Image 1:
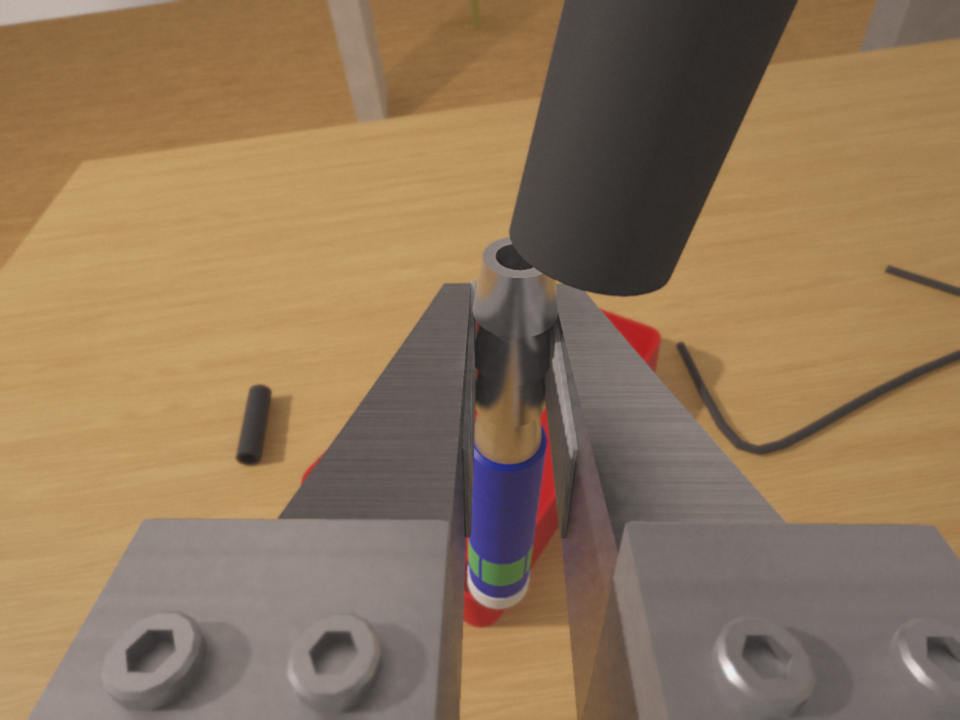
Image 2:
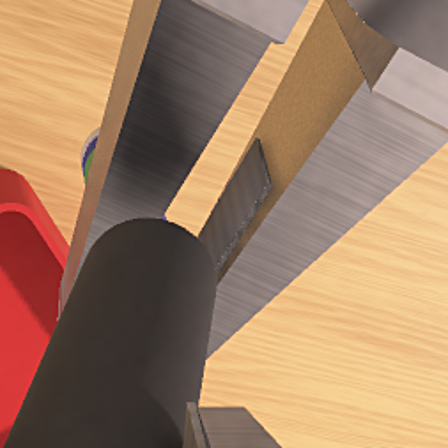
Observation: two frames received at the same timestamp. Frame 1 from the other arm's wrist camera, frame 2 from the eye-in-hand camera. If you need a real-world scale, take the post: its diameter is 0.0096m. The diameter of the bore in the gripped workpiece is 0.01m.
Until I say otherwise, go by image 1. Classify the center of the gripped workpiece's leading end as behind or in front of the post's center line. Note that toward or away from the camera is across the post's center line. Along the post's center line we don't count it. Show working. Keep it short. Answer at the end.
Image 1: leading end at [589, 251], post at [518, 256]
Image 2: leading end at [148, 283], post at [151, 344]
Let g be the gap along the axis, d the offset away from image 1's camera, and s the offset to the right in image 1
s ≈ 6.5 mm
In image 1 it looks 0.8 mm out along the axis: 0.83 g + 0.56 d - 0.04 s = 0.8
In image 2 it looks 0.9 mm across the axis (right is positive): -0.71 d - 0.71 s = 0.9
Solving: g = 6.5 mm, d = -7.8 mm
So: In front
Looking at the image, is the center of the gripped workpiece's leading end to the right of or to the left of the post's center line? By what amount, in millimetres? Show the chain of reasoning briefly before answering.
Leading end at [589, 251], post at [518, 256]
Gap along the axis ≈ 6.6 mm
Pushed straight on, it lands at [579, 310]
Its miss has a component of 66.5 px to the right
Scale that way ≈ 10.18 px/mm
Offset = 66.5 / 10.18 = 6.5 mm
So: 6.5 mm right
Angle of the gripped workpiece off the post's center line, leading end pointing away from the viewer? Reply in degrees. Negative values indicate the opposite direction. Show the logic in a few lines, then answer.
If it were straight, the gripped workpiece would be seen about 57° from end-on
It's seen about 64° from end-on
Its tail end leans 64 - 57 = 7° away from the viewer, so its leading end points toward the viewer
So: -7
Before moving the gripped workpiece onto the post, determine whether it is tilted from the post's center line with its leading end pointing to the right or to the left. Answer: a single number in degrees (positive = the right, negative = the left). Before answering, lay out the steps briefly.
Leading end at [589, 251]
10 mm back along its center line: [629, 134]
If it were straight, that would be at [607, 136]
The difference has a component of 22.5 px to the right
At about 13.62 px/mm, that's 22.5 / 13.62 = 1.7 mm
Its tail end leans asin(1.7 / 10) = 10° that way, so its leading end points to the left
So: -10
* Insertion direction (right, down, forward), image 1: [-0.01, 0.71, 0.71]
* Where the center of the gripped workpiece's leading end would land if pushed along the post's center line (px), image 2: [143, 259]
